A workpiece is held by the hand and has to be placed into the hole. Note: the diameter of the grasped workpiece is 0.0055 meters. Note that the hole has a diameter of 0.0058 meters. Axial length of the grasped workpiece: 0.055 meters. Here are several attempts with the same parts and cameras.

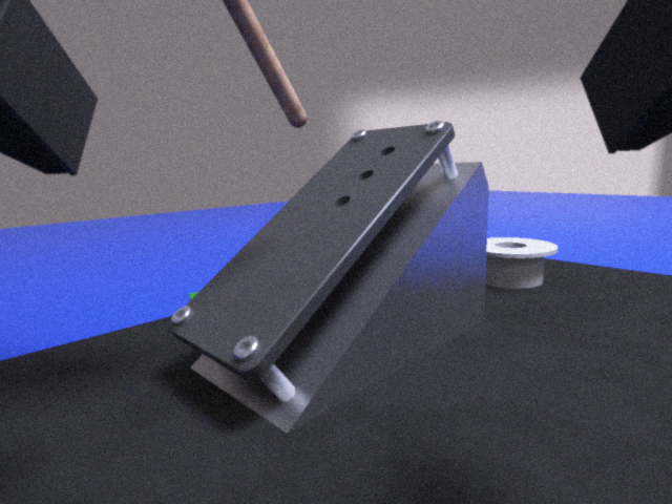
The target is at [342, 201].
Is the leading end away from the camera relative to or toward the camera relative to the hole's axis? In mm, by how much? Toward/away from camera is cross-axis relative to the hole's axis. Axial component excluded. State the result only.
0.0 mm
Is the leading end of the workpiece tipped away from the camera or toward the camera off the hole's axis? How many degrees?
0°
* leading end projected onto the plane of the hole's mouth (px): [342, 201]

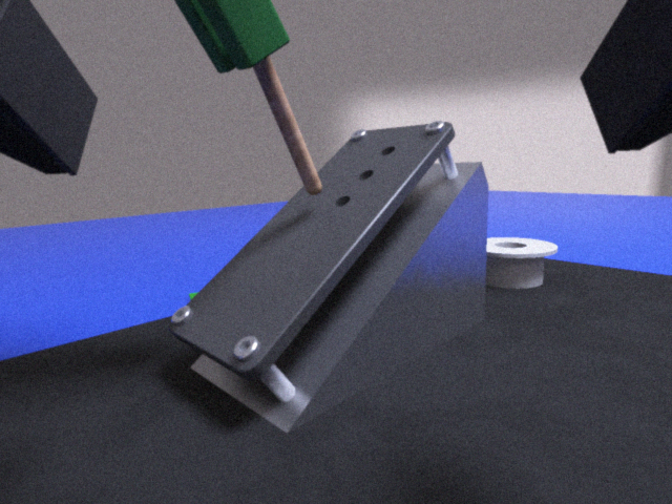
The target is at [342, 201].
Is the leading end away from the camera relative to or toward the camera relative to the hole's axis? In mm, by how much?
away, 4.3 mm
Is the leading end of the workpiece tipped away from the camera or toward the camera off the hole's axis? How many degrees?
away, 2°
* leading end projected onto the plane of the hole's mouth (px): [323, 205]

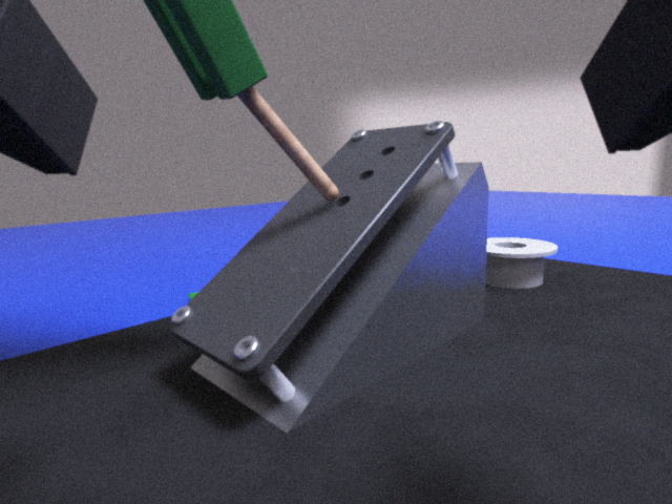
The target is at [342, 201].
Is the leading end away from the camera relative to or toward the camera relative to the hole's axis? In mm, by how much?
away, 0.8 mm
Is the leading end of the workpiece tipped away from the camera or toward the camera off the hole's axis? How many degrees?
toward, 15°
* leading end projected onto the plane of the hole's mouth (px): [337, 202]
